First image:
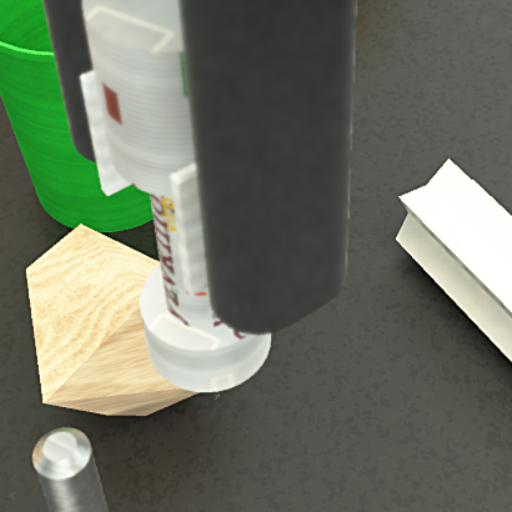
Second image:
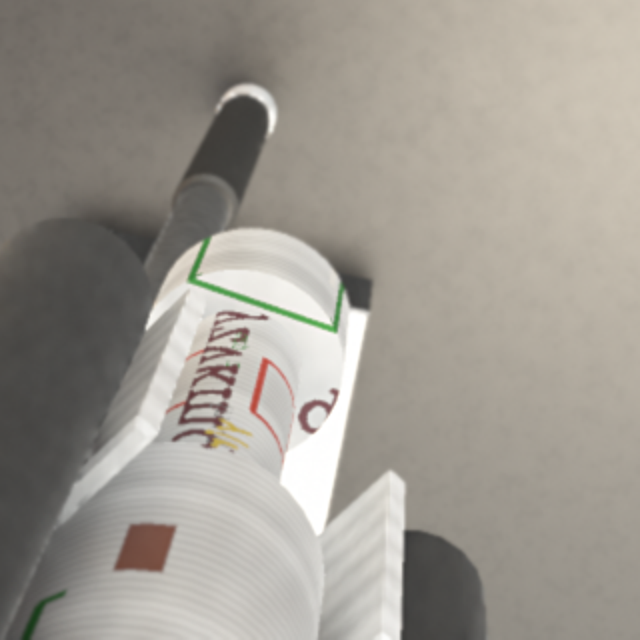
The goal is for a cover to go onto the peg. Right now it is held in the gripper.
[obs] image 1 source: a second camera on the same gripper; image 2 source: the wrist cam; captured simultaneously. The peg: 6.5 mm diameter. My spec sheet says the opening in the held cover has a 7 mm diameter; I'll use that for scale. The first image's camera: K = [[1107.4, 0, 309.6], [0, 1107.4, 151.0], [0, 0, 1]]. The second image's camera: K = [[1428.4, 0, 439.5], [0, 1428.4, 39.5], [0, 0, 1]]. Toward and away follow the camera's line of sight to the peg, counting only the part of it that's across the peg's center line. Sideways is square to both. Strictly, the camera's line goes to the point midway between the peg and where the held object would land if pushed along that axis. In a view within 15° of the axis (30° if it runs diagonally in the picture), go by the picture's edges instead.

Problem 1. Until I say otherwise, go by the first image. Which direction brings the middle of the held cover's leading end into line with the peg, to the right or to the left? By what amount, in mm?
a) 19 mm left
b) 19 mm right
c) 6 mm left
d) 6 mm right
a

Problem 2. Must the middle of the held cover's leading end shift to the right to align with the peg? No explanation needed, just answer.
No

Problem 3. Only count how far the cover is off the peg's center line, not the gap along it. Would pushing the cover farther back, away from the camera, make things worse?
Yes

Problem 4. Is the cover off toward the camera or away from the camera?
away from the camera
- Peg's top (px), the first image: [59, 446]
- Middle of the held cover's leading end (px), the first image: [209, 340]
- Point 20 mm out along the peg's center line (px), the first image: [27, 341]
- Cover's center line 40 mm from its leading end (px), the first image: [181, 86]
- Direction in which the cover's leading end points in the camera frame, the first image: [0.00, 0.71, 0.70]
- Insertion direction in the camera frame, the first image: [0.00, 0.71, 0.70]
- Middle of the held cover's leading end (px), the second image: [254, 318]
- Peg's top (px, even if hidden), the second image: [82, 472]
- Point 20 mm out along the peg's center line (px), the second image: [11, 628]
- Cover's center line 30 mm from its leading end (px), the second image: [189, 541]
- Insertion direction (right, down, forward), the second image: [-0.01, -0.22, 0.98]
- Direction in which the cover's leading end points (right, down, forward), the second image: [-0.01, -0.22, 0.98]
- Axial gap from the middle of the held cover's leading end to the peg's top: 3 mm
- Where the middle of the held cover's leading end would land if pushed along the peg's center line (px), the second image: [258, 303]
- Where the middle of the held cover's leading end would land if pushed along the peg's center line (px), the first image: [211, 354]

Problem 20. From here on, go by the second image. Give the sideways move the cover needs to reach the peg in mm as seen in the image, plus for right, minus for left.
-8 mm

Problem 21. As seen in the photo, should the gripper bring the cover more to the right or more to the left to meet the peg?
It should bring it more to the left.
